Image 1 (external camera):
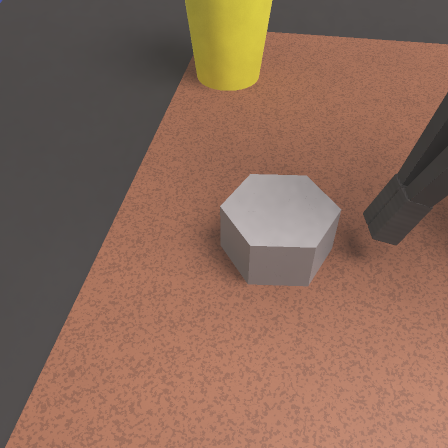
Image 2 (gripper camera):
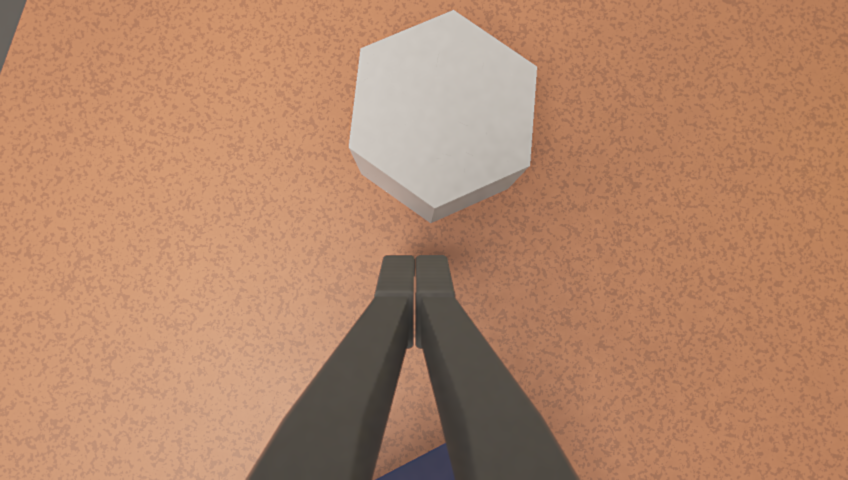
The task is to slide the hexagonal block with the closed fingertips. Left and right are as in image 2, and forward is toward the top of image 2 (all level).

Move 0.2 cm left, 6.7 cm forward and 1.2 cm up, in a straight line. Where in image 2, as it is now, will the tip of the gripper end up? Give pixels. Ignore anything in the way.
(410, 63)

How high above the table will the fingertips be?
3.4 cm

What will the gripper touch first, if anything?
The hexagonal block

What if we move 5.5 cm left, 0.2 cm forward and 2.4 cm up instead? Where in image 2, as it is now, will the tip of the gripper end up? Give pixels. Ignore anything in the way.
(208, 268)
